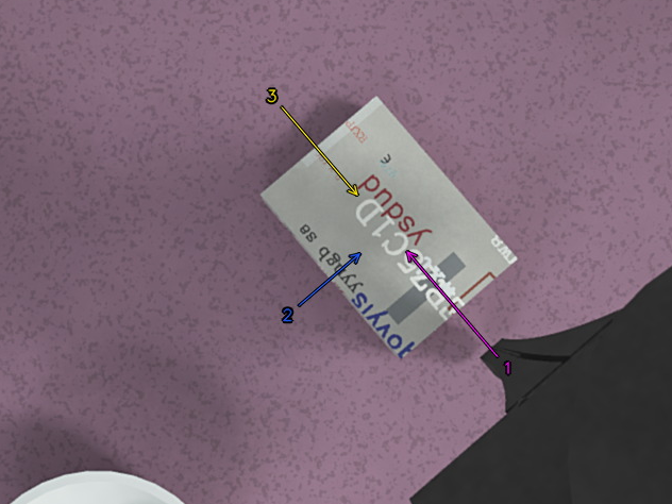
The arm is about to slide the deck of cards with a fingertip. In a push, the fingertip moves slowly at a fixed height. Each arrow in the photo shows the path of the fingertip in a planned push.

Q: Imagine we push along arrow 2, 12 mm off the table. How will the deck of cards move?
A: It slides along with almost no turn.
